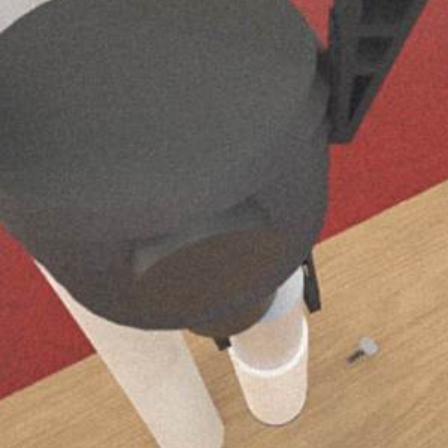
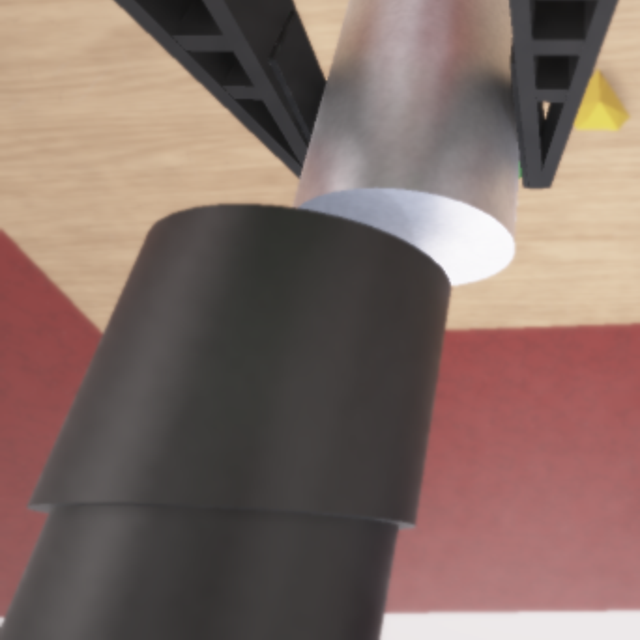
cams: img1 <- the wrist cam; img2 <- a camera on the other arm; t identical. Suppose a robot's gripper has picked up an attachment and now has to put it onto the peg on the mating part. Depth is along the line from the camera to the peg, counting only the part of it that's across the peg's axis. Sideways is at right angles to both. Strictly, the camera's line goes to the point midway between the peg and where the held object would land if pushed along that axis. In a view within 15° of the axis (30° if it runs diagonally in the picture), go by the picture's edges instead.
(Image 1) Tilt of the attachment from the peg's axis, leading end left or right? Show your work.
Leading end at (222, 280)
50 mm back along its center line: (184, 175)
If it were straight, that would be at (192, 174)
The difference has a component of 8.5 px left
At about 5.18 px/mm, that's 8.5 / 5.18 = 1.6 mm
Its rear end leans asin(1.6 / 50) = 2° that way, so its leading end points right
So: Right
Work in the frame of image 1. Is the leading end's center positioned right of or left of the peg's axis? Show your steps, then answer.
Leading end at (222, 280), peg at (258, 278)
Gap along the axis ≈ 4.1 mm
Pushed straight on, it lands at (224, 286)
Its miss has a component of 35.0 px left
Scale that way ≈ 3.6 px/mm
Offset = 35.0 / 3.6 = 9.7 mm
So: Left
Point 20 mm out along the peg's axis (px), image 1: (253, 244)
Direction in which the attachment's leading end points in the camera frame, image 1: [0.04, 0.64, 0.77]
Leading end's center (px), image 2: (310, 272)
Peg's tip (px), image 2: (405, 244)
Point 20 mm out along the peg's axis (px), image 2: (376, 421)
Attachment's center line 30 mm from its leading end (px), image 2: (221, 587)
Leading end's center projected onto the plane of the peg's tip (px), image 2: (318, 239)
